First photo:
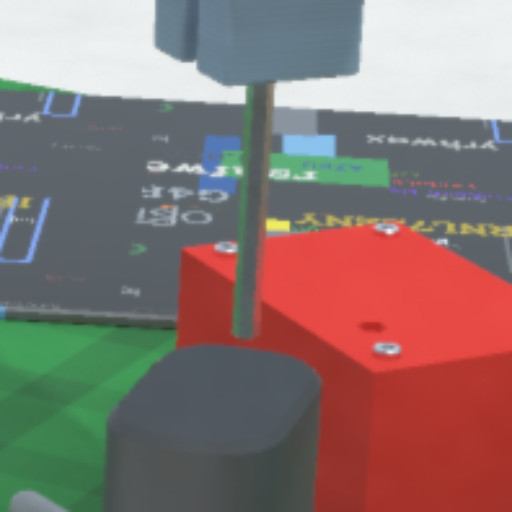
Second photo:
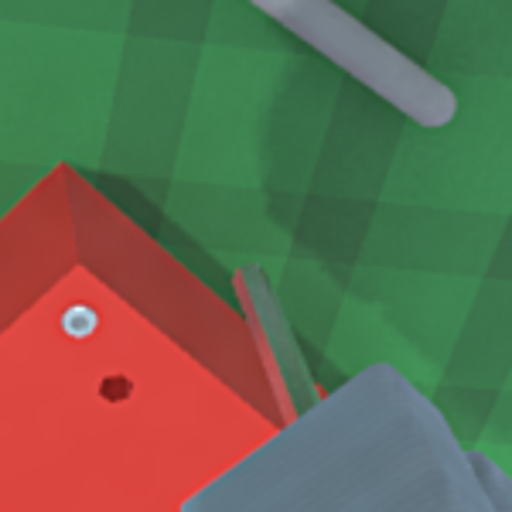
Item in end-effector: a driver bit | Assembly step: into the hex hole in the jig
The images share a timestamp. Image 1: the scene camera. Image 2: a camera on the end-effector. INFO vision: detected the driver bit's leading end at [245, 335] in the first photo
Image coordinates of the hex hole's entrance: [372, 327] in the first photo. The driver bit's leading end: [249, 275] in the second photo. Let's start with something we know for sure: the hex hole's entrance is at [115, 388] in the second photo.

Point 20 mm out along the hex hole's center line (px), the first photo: [381, 202]
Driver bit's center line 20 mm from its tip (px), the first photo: [253, 207]
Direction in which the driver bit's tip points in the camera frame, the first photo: [-0.07, 0.97, 0.25]
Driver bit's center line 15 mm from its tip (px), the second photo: [276, 343]
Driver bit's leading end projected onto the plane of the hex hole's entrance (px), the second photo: [245, 266]
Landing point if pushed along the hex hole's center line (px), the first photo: [244, 349]

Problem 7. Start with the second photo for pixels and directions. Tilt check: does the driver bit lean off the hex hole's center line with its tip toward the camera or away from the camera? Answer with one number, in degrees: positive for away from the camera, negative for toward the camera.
0

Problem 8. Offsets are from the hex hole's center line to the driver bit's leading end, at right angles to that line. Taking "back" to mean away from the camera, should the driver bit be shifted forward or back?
back

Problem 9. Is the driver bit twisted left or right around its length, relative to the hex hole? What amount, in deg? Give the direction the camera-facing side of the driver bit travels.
Unclear from this view: somewhere between 7° left and 25° right. A closer look or another angle would help.
